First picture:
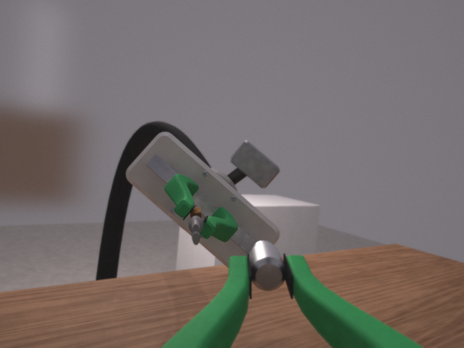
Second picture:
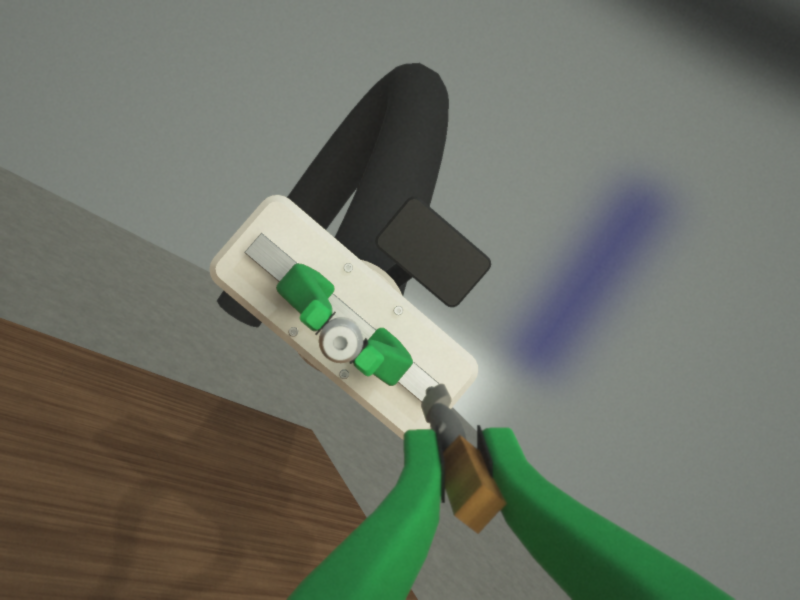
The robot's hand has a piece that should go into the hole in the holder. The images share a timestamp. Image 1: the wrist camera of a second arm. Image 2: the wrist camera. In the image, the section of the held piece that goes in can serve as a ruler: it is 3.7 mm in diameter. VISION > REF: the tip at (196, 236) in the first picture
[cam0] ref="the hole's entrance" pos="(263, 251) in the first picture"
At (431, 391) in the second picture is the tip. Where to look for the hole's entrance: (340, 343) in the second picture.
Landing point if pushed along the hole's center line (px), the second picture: (430, 390)
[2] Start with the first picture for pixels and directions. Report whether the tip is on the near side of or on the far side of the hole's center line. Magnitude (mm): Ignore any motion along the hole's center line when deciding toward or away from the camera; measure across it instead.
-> Near side, 5.3 mm
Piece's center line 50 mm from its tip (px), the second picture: (462, 467)
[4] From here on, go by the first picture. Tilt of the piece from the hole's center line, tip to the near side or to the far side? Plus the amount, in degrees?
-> Near side, 7 deg
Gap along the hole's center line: 1.9 mm
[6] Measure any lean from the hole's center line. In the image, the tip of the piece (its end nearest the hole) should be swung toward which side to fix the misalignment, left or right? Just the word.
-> left
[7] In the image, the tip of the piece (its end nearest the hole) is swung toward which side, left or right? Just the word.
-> right
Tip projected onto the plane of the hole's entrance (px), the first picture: (195, 238)
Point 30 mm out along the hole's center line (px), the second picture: (337, 353)
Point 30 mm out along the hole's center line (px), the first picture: (258, 230)
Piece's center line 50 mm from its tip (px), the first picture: (195, 217)
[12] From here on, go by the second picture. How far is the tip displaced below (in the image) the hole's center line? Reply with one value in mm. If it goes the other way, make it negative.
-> +14.5
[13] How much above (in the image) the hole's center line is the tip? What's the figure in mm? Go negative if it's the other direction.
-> -14.5
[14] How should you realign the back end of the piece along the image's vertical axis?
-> Tilt it up
